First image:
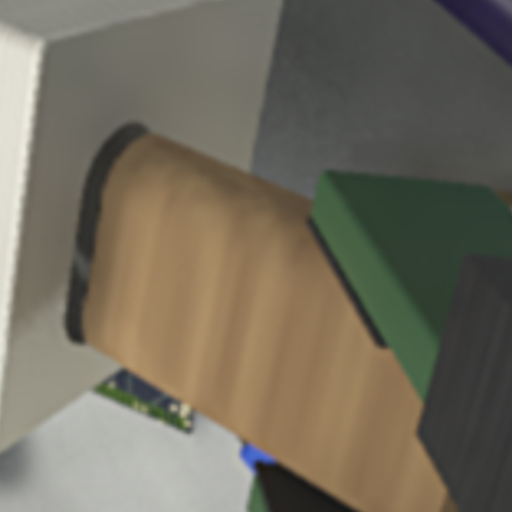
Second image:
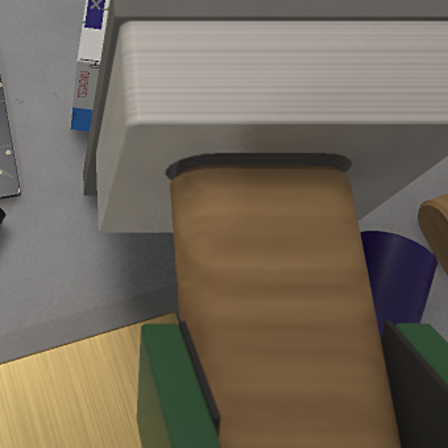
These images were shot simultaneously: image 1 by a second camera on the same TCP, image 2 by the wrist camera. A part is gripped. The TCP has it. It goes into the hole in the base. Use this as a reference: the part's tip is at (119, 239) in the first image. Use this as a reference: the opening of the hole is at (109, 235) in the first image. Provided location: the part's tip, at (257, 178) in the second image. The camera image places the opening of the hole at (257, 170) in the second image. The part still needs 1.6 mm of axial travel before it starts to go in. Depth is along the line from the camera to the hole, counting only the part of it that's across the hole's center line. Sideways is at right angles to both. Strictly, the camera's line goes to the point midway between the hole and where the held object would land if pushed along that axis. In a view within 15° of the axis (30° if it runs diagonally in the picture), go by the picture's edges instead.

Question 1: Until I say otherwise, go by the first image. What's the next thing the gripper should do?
It's lined up and straight, so guide it straight in.
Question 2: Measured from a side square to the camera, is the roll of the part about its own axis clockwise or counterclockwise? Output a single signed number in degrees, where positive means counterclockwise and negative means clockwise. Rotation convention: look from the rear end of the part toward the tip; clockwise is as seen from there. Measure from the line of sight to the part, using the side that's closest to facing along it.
+33
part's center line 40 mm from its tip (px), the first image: (383, 375)
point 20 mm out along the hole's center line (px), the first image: (227, 295)
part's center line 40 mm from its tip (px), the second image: (285, 393)
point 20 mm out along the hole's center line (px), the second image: (271, 269)
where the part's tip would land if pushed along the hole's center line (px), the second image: (256, 170)
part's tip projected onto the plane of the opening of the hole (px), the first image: (111, 234)
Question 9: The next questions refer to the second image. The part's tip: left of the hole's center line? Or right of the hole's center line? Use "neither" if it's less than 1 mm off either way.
neither
